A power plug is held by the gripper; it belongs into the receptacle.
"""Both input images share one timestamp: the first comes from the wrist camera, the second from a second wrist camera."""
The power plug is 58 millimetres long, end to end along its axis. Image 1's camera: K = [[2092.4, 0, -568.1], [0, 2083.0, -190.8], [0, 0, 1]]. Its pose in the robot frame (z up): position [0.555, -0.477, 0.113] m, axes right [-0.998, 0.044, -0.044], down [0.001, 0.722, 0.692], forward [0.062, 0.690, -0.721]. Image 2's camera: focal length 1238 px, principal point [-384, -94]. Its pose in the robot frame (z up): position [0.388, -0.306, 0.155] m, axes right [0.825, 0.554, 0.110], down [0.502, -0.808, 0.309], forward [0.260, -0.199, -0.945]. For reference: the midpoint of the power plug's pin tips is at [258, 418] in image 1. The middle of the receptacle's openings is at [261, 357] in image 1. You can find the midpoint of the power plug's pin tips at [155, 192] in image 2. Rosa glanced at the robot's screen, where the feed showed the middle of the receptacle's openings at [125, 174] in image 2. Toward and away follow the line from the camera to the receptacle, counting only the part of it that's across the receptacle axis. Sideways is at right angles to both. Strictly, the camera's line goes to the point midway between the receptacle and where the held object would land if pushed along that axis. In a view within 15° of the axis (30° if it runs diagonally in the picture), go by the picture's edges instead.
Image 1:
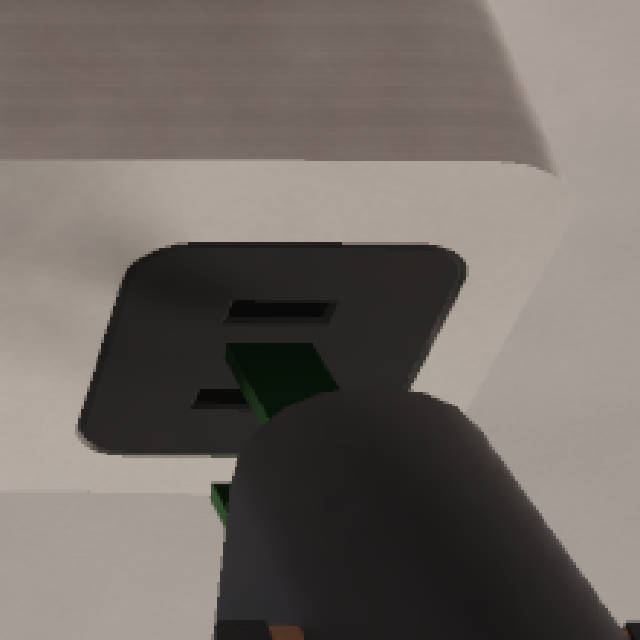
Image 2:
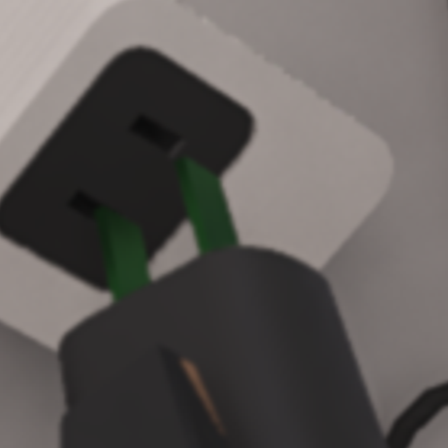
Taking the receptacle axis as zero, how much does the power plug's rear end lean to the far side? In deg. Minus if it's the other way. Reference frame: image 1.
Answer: -23

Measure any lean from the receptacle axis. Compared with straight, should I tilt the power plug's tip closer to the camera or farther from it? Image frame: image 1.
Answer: Closer to the camera.

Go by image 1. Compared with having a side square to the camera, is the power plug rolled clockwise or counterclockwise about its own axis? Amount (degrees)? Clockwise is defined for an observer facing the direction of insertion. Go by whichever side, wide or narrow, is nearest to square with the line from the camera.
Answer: clockwise, 29°

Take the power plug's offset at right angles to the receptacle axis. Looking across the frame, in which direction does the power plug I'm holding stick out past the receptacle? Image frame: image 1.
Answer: To the left.

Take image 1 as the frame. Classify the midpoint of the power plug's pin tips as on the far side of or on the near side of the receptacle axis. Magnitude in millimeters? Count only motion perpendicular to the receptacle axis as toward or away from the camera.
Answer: 0 mm

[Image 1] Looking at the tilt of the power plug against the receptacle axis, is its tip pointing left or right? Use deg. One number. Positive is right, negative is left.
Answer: -9

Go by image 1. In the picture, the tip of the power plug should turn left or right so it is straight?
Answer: right

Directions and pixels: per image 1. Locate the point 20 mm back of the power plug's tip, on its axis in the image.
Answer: [354, 594]

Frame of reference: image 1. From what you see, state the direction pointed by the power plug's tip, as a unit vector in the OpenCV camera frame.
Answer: [0.05, -0.32, 0.94]

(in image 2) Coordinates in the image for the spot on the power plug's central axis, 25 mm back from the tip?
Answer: [200, 374]

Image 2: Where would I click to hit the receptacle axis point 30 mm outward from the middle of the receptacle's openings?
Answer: [266, 319]

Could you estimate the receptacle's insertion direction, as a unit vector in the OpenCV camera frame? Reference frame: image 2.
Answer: [-0.11, -0.31, 0.94]

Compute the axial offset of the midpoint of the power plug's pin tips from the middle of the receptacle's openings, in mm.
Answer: 5 mm

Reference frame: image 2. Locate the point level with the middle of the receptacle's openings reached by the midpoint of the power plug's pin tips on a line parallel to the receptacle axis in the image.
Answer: [135, 172]

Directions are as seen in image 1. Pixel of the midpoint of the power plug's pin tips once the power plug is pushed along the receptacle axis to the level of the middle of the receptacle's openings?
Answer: [243, 363]
